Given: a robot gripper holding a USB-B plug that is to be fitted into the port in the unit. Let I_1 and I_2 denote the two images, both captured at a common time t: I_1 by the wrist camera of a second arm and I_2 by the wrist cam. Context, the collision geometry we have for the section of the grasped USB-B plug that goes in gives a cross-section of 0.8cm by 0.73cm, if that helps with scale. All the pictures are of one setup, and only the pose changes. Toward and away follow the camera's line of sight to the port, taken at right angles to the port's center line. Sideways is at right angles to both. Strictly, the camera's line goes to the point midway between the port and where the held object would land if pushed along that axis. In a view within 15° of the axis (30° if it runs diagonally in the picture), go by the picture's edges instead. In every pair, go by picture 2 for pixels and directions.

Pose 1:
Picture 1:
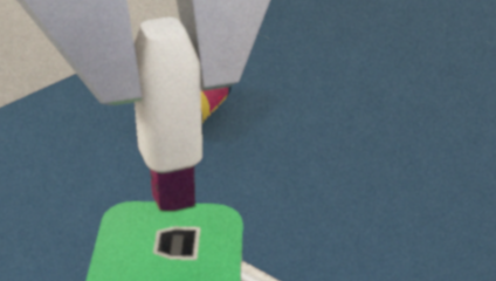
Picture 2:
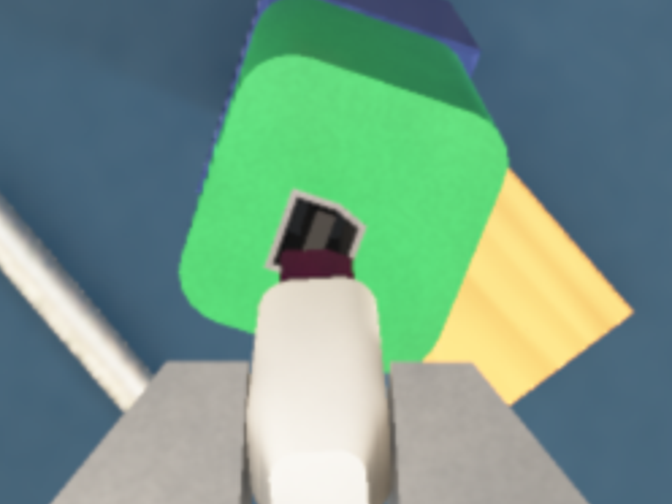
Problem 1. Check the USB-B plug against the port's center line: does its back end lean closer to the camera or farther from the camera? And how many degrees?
0 deg
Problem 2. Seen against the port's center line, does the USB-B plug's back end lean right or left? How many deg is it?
0 deg
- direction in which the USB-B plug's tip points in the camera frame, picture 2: [0.00, -0.28, 0.96]

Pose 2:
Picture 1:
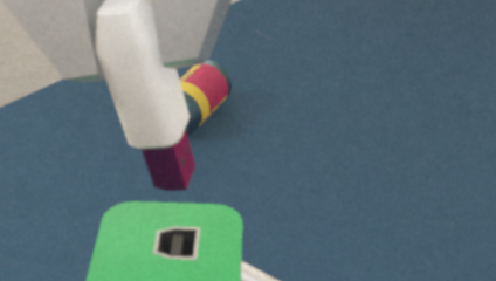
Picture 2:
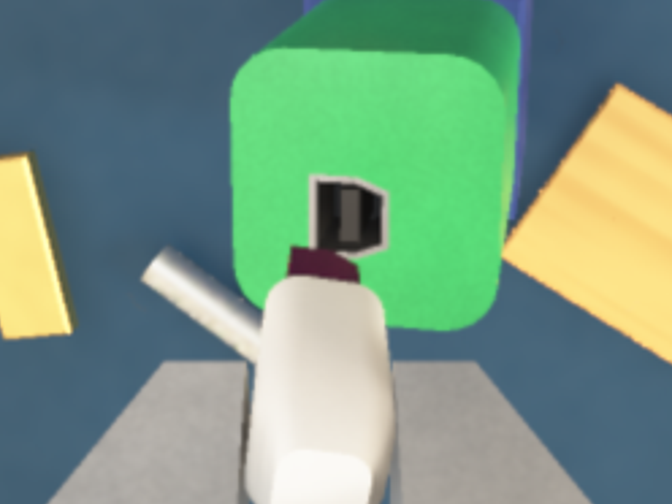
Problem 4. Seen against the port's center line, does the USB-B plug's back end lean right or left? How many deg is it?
right, 11 deg
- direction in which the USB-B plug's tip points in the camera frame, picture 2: [0.00, -0.28, 0.96]

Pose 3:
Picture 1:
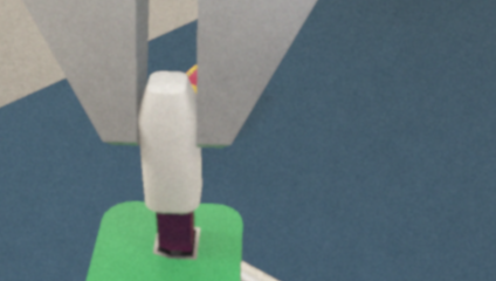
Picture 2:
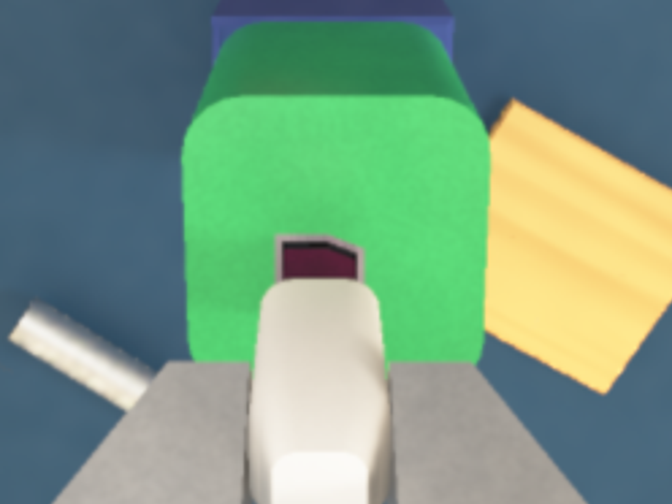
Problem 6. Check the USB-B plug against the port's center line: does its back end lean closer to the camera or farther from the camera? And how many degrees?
0 deg
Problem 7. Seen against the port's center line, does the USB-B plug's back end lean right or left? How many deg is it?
0 deg
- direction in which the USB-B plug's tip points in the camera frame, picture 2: [0.00, -0.28, 0.96]

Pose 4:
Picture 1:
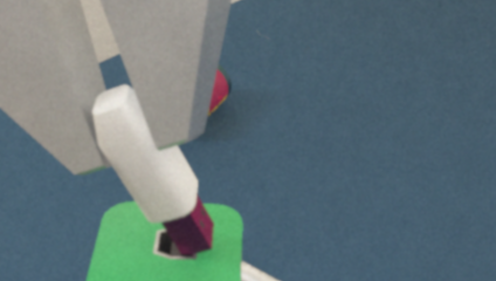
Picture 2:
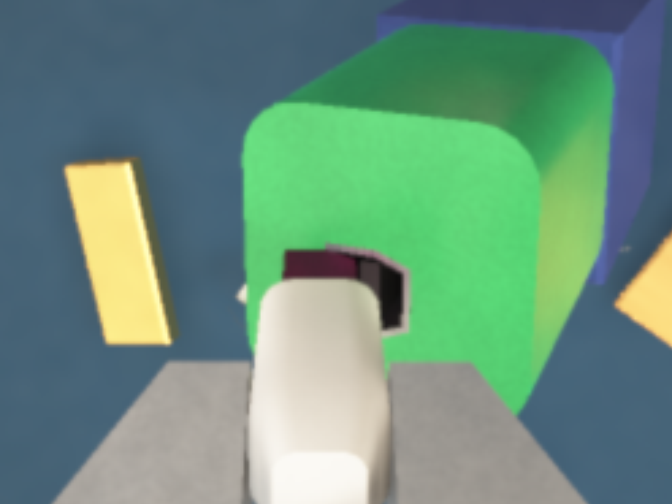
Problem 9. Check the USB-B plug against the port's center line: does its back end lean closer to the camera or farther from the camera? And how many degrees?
closer, 16 deg
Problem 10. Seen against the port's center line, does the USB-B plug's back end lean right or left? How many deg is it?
right, 17 deg
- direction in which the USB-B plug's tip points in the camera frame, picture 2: [0.00, -0.28, 0.96]

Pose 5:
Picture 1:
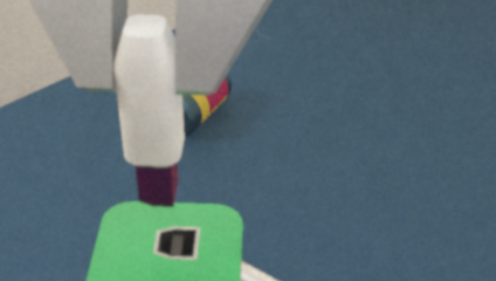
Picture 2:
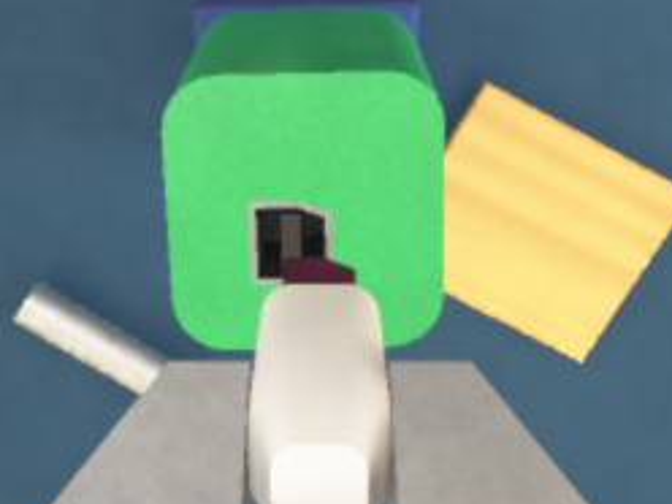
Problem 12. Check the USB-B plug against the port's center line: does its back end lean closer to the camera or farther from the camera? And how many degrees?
closer, 2 deg
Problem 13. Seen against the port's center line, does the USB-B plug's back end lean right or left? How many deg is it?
0 deg
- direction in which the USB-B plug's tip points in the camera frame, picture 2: [0.00, -0.24, 0.97]

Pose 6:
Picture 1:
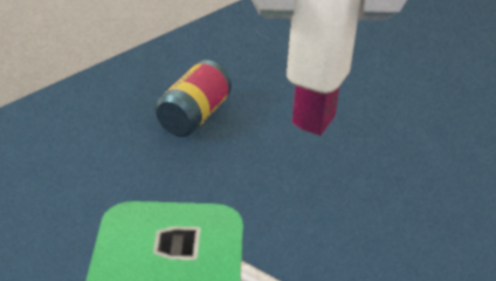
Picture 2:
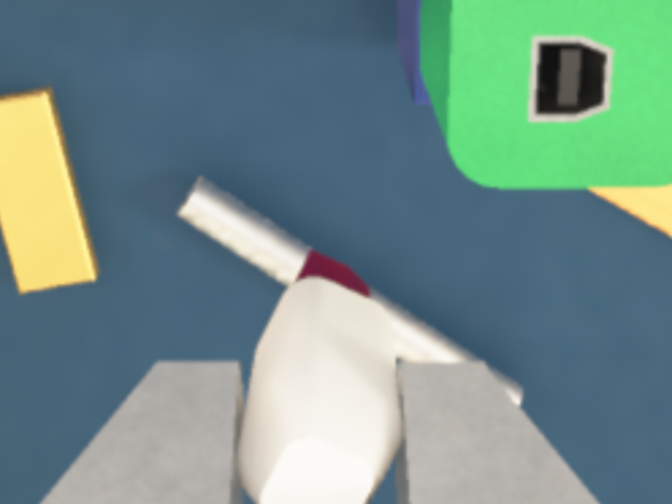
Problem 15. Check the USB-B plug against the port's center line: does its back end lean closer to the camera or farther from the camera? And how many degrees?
closer, 3 deg
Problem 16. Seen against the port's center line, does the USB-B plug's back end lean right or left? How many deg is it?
0 deg
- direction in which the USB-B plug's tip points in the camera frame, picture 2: [0.02, -0.24, 0.97]
